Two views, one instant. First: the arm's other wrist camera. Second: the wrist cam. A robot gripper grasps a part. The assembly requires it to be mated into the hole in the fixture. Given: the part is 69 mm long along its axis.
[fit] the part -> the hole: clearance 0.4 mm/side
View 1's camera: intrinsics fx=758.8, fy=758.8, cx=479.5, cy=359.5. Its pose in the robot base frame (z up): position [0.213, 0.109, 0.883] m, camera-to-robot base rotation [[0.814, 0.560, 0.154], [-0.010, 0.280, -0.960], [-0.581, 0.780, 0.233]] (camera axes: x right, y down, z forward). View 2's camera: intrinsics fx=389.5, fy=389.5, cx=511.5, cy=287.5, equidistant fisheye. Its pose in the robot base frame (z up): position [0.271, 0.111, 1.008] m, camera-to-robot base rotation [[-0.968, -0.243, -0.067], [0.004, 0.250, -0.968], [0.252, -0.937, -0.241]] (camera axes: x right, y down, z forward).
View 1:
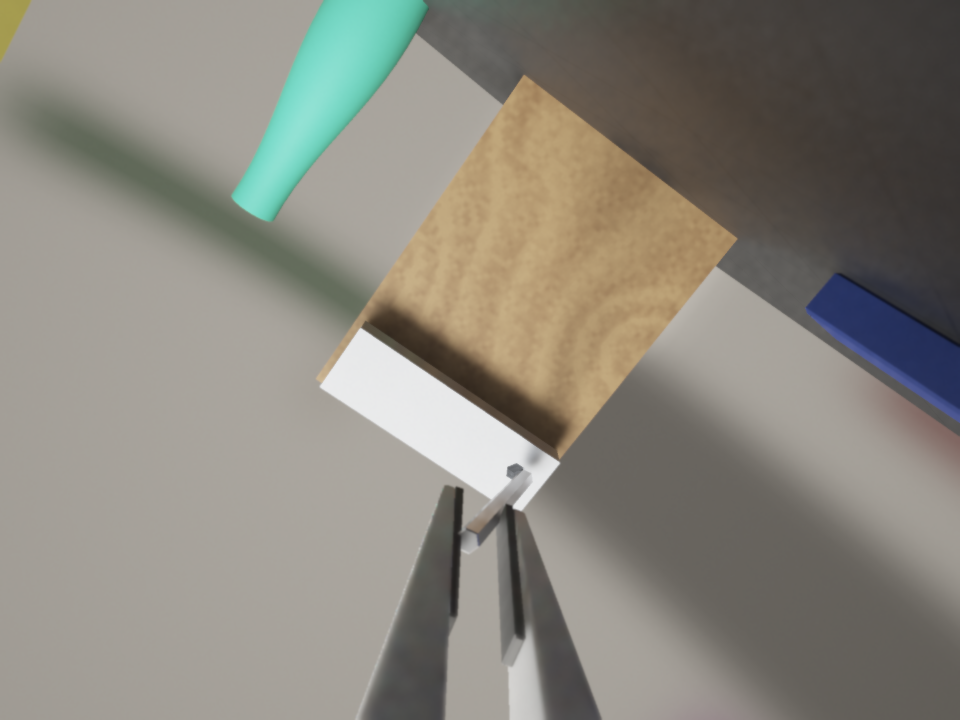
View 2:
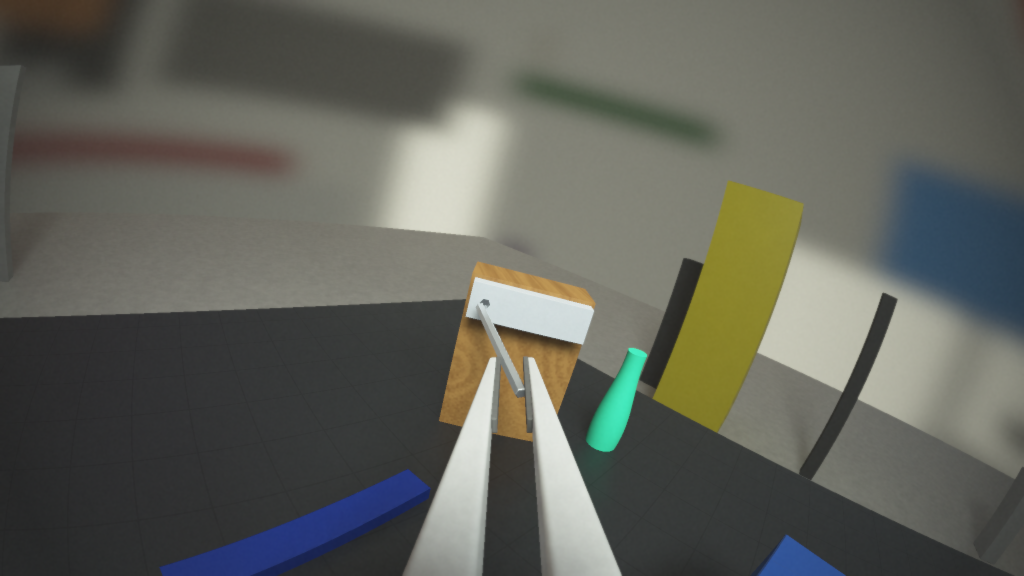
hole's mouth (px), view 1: (515, 472)
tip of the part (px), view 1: (524, 478)
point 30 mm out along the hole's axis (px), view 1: (520, 526)
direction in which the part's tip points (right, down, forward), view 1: [0.20, -0.01, 0.98]
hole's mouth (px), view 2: (484, 303)
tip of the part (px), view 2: (480, 306)
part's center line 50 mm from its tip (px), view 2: (506, 363)
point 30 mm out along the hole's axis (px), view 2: (480, 323)
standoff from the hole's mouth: 3.2 mm
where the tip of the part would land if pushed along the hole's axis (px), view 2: (480, 304)
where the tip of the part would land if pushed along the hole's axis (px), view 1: (524, 473)
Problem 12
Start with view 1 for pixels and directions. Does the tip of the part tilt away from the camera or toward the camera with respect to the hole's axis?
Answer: away
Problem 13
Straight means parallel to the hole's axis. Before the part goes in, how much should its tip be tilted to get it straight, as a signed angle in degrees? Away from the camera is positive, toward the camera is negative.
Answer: -16.7°
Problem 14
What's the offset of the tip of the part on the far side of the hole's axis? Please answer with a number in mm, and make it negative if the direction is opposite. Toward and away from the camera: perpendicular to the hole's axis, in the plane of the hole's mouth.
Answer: 0.5
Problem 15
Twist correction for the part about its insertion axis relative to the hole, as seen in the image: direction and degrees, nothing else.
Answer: clockwise 14.6°
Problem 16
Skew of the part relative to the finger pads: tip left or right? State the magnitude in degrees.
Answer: right, 16.3°
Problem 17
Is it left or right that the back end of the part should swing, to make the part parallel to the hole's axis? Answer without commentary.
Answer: right
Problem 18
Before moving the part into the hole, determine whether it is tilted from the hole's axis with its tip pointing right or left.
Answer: right
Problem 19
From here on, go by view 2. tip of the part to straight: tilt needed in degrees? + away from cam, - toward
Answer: +6.5°
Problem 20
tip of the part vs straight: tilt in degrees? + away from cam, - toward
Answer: -6.5°
